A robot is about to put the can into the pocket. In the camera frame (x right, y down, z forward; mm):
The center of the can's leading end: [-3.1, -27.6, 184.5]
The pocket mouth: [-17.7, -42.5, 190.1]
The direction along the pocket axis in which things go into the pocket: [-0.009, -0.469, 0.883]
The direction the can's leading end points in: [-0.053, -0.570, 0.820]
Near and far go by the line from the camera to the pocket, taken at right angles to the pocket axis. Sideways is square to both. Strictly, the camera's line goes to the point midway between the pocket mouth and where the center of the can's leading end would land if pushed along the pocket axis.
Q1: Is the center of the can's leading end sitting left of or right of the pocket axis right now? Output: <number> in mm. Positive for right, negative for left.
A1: 15.9

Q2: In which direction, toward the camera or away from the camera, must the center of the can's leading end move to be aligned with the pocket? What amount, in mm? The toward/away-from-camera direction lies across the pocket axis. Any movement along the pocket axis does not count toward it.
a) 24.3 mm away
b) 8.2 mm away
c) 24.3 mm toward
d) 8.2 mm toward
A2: d

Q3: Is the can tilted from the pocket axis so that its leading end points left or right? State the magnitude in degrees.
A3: left, 4 degrees

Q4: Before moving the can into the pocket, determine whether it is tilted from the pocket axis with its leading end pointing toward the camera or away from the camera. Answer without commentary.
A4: toward
